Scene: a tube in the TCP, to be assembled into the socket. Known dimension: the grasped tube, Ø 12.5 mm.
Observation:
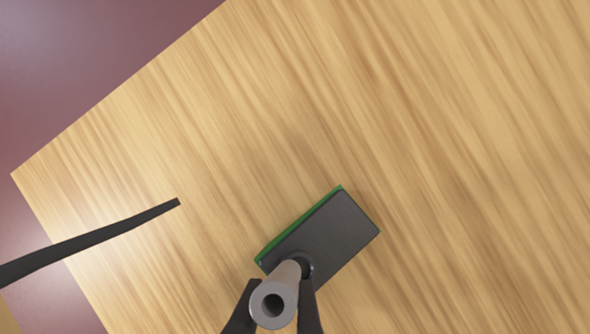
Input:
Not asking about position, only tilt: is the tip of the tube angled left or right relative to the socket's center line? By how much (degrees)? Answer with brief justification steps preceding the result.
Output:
Tip at (289, 271)
50 mm back along its center line: (284, 281)
If it were straight, that would be at (296, 290)
The difference has a component of 11.9 px left
At about 2.49 px/mm, that's 11.9 / 2.49 = 4.8 mm
Its rear end leans asin(4.8 / 50) = 6° that way, so its tip points right
Answer: 6 deg right

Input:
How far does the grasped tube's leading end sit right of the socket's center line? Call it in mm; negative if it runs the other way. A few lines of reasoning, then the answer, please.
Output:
Tip at (289, 271), socket at (299, 270)
Gap along the axis ≈ 2.6 mm
Pushed straight in, it lands at (289, 271)
Its miss has a component of 10.1 px left
Scale that way ≈ 1.89 px/mm
Offset = 10.1 / 1.89 = 5.3 mm
Answer: -5.3

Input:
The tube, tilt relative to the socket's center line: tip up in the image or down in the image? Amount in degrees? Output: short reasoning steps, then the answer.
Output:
Tip at (289, 271)
50 mm back along its center line: (284, 281)
If it were straight, that would be at (296, 290)
The difference has a component of 8.6 px up in the image
At about 2.55 px/mm, that's 8.6 / 2.55 = 3.4 mm
Its rear end leans asin(3.4 / 50) = 4° that way, so its tip points down in the image
Answer: 4 deg down

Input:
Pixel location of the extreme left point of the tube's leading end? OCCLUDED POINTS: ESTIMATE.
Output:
(277, 271)

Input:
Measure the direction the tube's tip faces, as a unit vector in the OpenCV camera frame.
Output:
[0.03, 0.17, 0.99]
